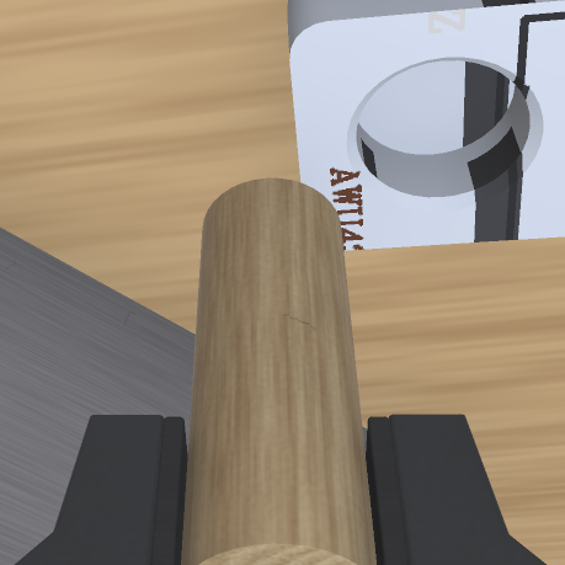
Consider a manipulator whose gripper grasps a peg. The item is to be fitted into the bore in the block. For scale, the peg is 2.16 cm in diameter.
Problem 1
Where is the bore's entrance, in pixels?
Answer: (443, 138)
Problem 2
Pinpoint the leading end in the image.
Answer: (271, 232)
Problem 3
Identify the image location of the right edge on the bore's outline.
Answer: (532, 127)
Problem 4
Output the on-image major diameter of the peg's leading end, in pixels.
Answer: 139 px
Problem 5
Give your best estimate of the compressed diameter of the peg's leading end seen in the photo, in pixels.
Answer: 104 px
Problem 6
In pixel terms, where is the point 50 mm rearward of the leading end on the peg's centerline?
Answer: (277, 521)
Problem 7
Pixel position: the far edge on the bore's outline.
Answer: (447, 203)
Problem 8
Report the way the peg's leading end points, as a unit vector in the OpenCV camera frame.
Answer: [0.04, -0.58, 0.82]
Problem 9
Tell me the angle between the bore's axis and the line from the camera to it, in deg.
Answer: 39 degrees
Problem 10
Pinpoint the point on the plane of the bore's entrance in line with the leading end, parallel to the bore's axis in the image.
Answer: (270, 182)
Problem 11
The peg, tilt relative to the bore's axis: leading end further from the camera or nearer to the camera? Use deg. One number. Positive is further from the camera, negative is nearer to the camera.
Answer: +1
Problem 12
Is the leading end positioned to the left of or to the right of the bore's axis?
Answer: left
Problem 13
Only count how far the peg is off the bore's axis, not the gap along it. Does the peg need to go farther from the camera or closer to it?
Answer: Closer to the camera, by 4.7 mm.
